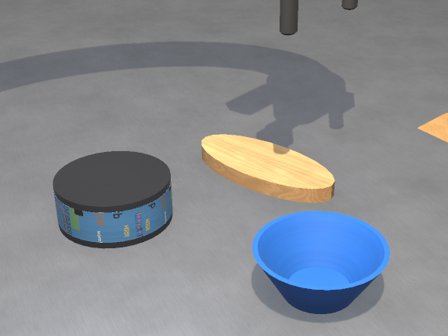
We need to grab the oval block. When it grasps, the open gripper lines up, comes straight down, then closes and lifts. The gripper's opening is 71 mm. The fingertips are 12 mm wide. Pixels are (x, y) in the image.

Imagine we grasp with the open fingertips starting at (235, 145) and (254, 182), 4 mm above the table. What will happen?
A finger hits the oval block on the way in.
